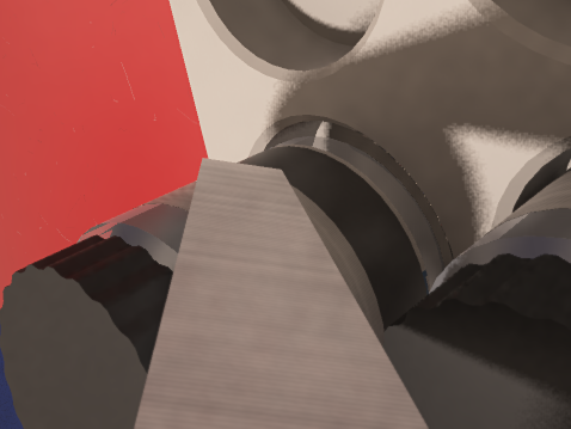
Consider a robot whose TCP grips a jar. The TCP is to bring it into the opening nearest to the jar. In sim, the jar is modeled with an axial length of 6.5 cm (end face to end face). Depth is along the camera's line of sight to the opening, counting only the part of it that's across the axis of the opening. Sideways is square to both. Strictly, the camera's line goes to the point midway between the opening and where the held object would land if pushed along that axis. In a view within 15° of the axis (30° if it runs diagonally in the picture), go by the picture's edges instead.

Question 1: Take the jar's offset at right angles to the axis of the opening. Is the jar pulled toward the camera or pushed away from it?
pulled

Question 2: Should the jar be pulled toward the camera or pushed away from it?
pushed

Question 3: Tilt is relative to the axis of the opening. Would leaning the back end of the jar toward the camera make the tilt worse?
Yes
